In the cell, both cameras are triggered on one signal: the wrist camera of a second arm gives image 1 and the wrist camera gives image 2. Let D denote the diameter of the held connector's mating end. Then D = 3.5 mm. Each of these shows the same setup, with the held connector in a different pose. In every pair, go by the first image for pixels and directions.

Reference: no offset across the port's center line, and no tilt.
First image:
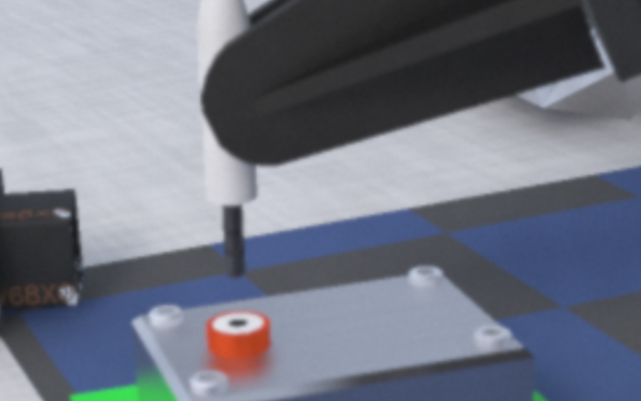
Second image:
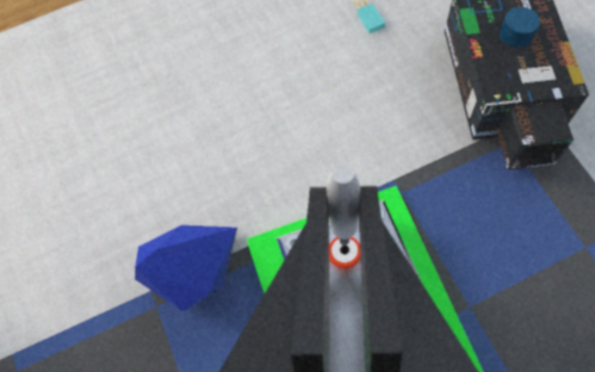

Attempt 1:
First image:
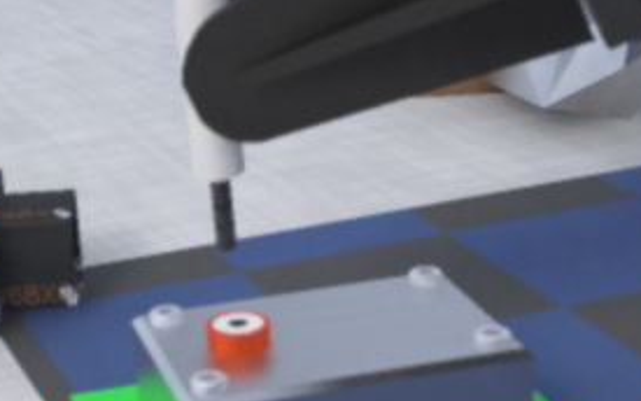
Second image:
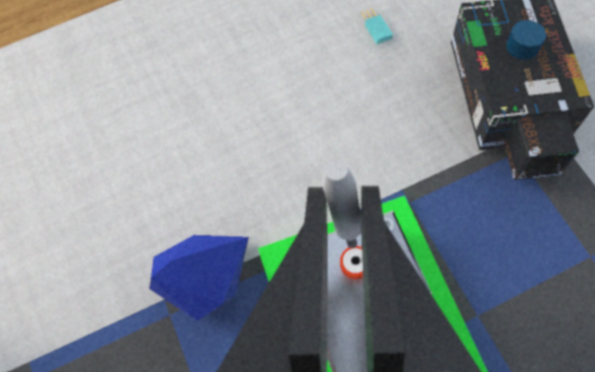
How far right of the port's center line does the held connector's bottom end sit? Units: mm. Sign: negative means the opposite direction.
-1.2
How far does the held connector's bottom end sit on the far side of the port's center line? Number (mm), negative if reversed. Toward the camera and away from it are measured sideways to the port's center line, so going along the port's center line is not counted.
-1.2
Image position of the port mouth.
(238, 323)
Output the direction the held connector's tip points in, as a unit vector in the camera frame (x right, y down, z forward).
[0.12, 0.83, 0.54]

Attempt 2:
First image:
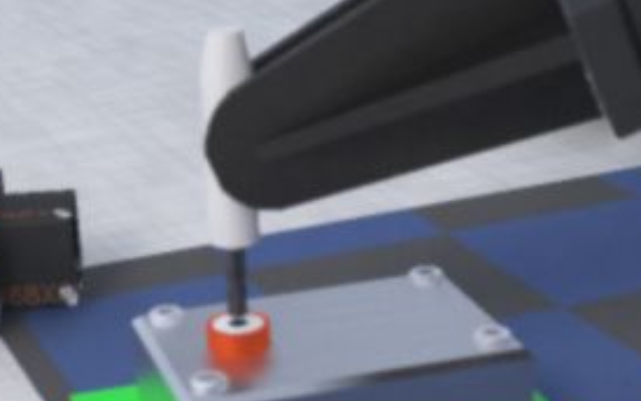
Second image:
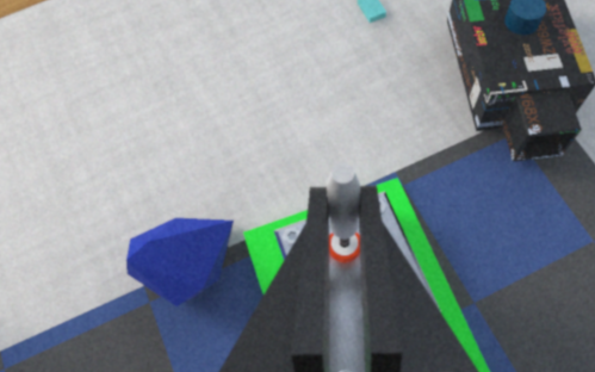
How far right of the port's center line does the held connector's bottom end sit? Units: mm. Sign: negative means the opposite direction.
0.1
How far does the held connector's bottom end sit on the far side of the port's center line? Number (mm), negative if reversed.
0.0
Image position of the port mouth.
(238, 323)
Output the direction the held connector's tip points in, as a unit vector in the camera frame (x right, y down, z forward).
[0.07, 0.88, 0.47]

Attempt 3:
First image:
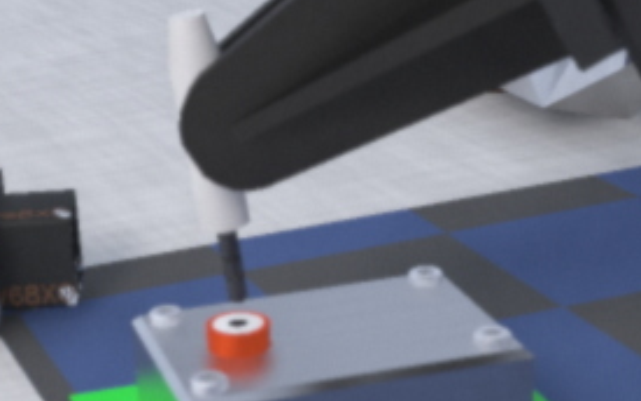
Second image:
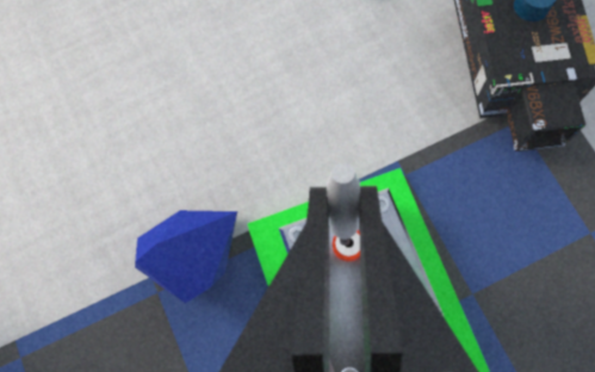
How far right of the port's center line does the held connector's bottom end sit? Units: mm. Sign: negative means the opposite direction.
0.4
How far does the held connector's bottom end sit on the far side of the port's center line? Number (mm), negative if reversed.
-1.5
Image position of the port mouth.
(238, 323)
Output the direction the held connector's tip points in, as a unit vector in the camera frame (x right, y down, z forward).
[0.19, 0.87, 0.46]

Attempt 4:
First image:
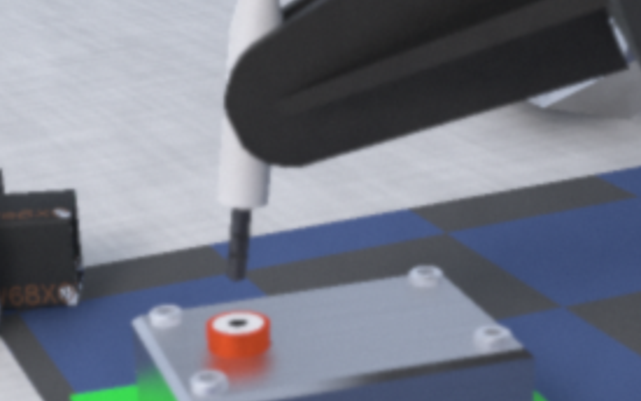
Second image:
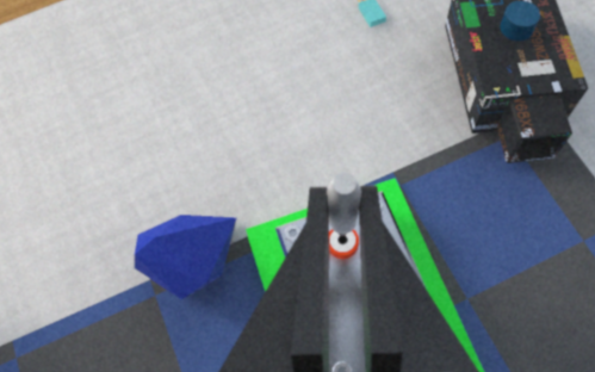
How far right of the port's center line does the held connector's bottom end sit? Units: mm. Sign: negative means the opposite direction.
0.0
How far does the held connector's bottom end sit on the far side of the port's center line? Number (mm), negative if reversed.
0.0
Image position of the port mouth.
(238, 323)
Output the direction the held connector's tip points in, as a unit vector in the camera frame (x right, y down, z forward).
[-0.05, 0.88, 0.47]

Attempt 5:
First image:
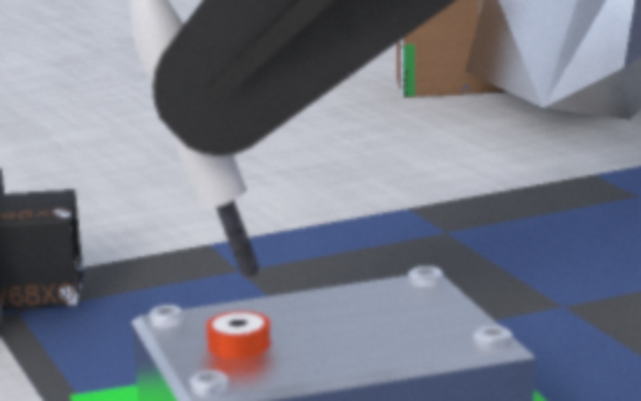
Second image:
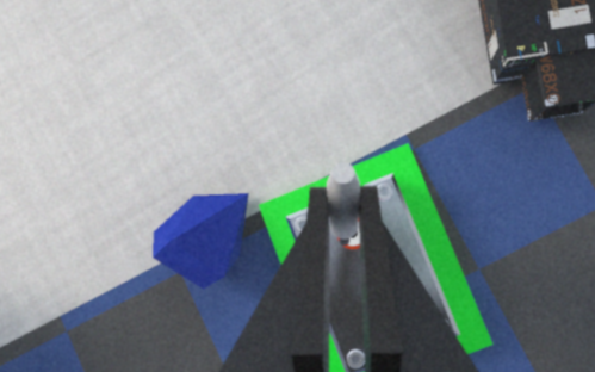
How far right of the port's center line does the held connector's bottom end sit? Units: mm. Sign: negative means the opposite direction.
2.8
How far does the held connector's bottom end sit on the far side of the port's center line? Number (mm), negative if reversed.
-2.4
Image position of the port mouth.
(238, 323)
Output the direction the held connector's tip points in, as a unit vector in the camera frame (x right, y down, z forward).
[0.37, 0.87, 0.33]
